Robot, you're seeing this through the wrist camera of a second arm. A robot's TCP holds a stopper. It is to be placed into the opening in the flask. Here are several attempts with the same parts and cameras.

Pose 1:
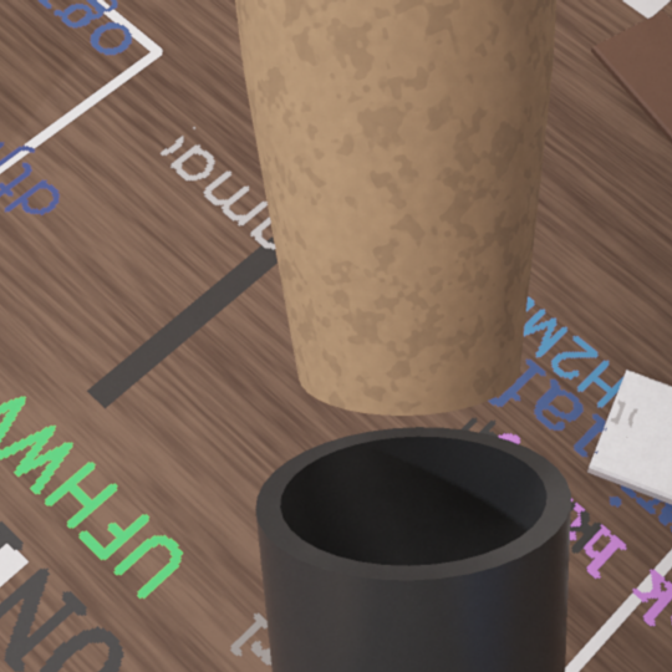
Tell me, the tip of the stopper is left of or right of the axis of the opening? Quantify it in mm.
0.0 mm
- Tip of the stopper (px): (409, 369)
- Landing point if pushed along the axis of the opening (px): (413, 494)
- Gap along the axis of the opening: 10.6 mm

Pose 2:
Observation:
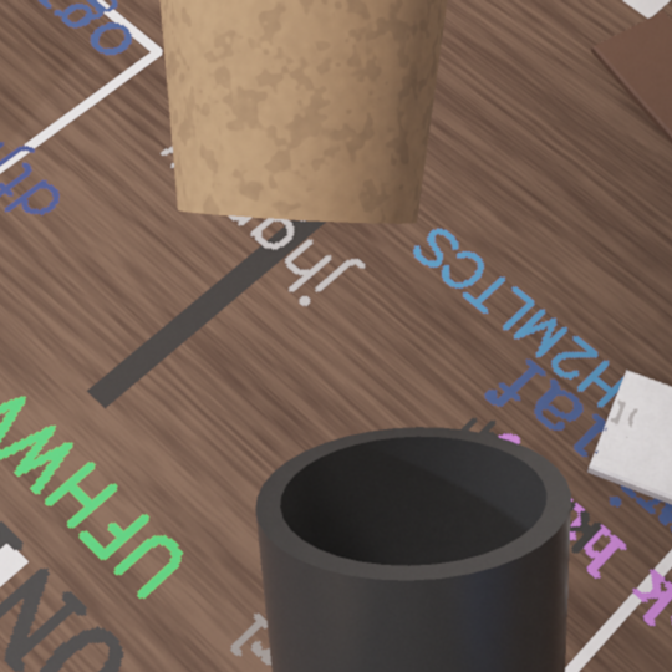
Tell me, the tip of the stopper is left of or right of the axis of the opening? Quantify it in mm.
7.3 mm left
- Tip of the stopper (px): (299, 216)
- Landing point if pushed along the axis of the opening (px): (320, 498)
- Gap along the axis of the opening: 22.3 mm

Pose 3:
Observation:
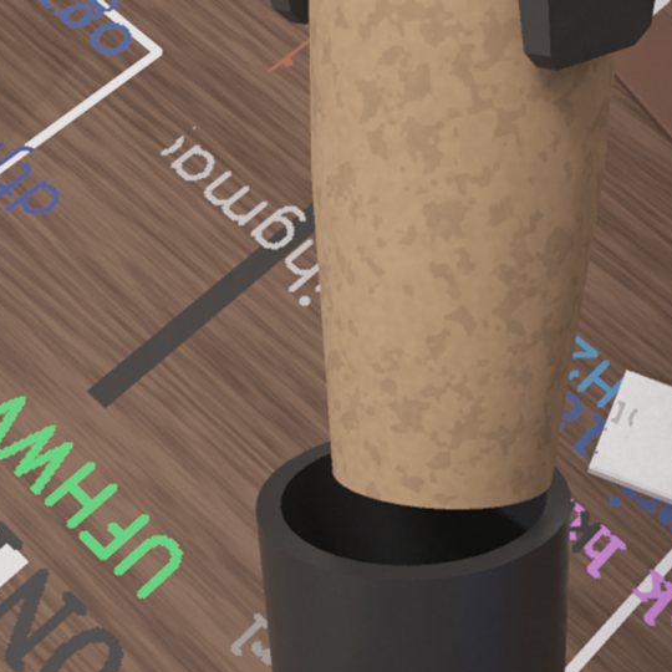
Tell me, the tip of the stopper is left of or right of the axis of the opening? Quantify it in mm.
2.2 mm right
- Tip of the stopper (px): (442, 472)
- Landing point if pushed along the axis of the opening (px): (443, 509)
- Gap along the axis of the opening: 3.1 mm

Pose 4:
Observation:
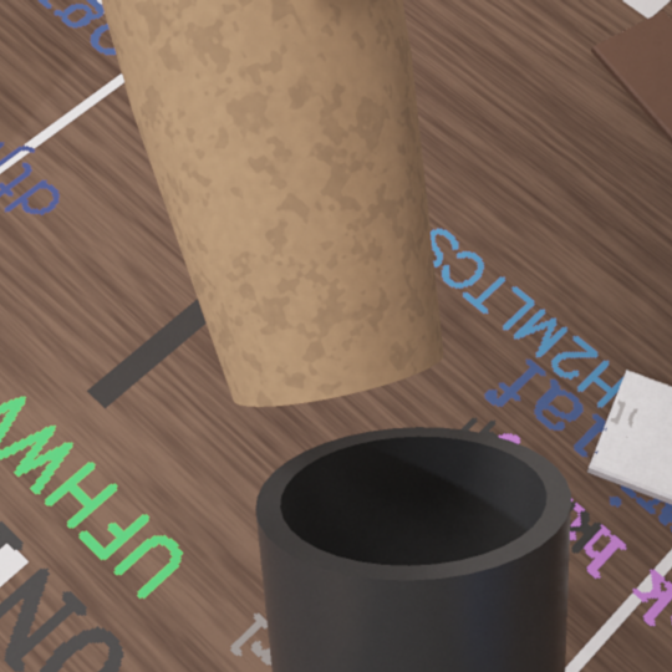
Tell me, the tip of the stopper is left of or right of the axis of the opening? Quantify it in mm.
5.3 mm left
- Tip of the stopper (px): (338, 375)
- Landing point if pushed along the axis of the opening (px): (345, 480)
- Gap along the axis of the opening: 9.1 mm

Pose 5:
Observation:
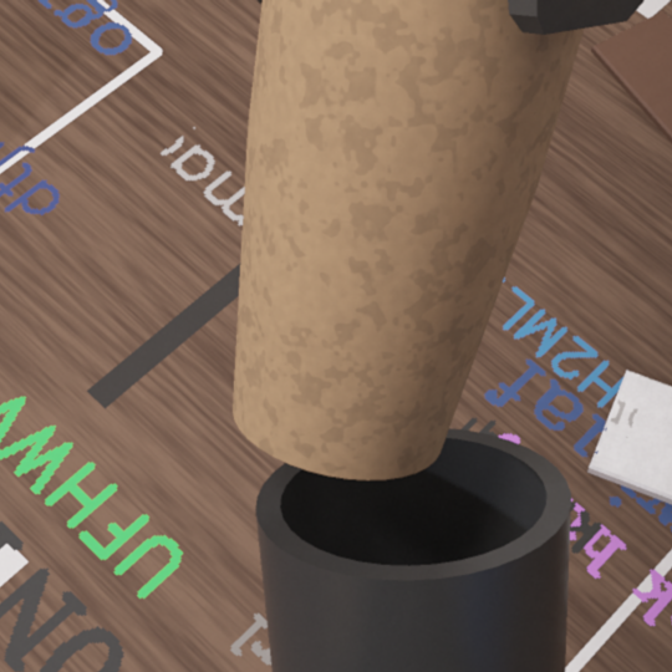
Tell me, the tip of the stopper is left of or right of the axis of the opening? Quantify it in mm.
5.5 mm left
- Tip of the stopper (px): (339, 423)
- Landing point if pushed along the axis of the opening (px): (342, 483)
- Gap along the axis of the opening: 5.2 mm

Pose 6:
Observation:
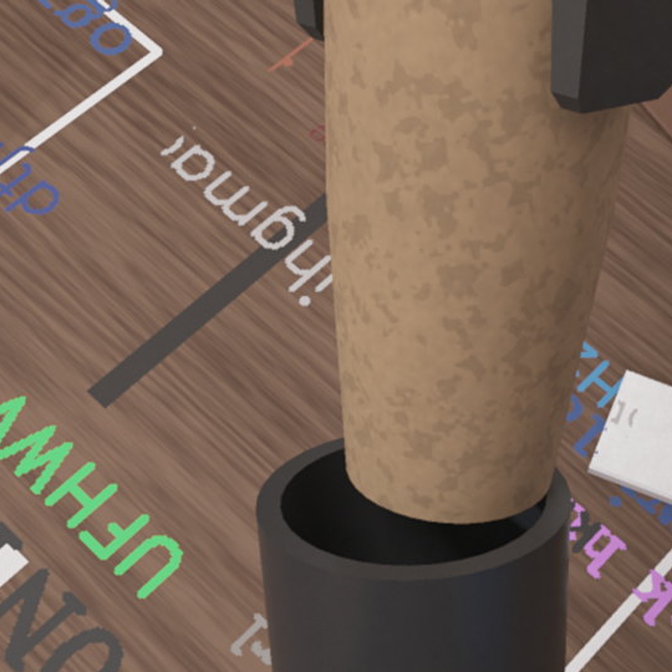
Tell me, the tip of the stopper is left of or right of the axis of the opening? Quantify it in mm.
2.8 mm right
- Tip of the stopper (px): (449, 467)
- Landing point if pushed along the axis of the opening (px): (449, 477)
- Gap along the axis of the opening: 0.9 mm

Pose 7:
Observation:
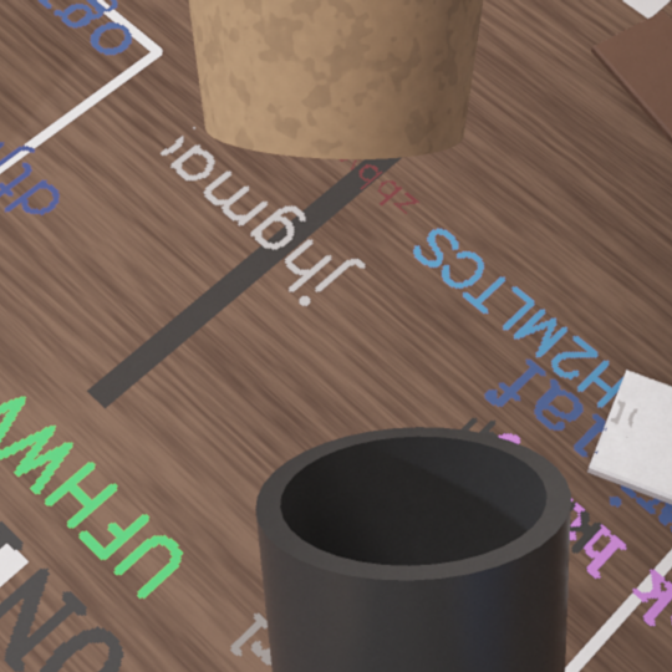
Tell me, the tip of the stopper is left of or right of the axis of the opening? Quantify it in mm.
4.3 mm left
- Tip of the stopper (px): (336, 130)
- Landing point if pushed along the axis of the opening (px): (358, 522)
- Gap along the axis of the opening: 28.9 mm
